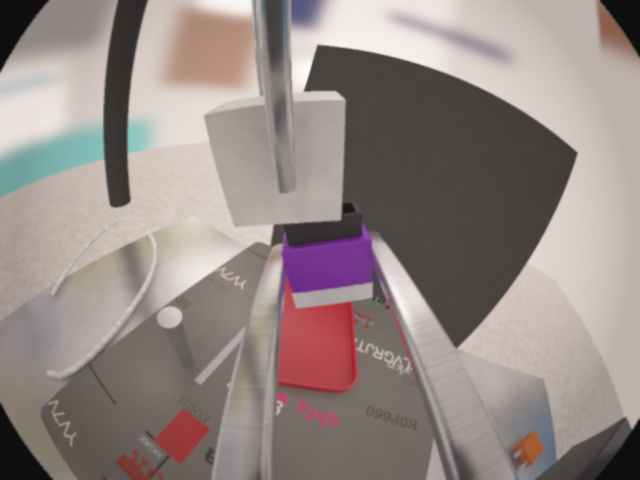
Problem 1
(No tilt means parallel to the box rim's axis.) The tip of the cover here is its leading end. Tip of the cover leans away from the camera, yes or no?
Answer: Yes

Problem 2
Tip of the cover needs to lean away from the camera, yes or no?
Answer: No

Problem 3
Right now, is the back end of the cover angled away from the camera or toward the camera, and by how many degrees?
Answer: Toward the camera, 14 degrees

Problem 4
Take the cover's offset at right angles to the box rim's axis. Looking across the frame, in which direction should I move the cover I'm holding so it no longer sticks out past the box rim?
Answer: To the right.

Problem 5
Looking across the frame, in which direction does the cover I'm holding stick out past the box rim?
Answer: To the left.

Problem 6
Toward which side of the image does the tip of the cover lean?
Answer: Left

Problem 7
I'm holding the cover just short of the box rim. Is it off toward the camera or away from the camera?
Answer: It's off toward the camera.

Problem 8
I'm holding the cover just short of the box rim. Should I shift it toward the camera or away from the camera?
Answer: I should shift it away from the camera.

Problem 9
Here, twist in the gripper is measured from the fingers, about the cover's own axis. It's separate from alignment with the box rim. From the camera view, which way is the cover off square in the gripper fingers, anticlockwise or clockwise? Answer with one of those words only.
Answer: clockwise
